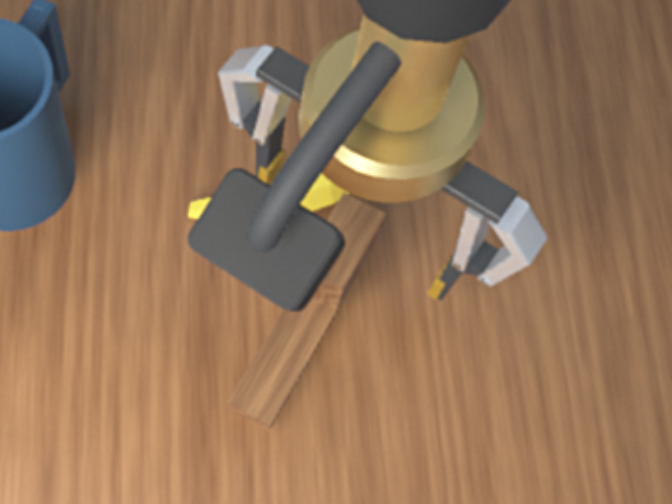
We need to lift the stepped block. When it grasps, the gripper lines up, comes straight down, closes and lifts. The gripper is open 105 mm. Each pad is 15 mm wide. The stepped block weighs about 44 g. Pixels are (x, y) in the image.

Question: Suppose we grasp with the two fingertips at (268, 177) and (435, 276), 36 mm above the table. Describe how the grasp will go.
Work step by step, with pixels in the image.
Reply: Way in: clear.
The fingers overlap it by 7 mm from their tips.
Width at the pads: 26 mm
Once gripped, the pads press on it head-on.
Weight: about 44 g
Center of mass: (324, 281), 28 mm horizontally from the middle of where it's gripped
The pads can hold that.
Answer: It's held firmly, and lifts cleanly.
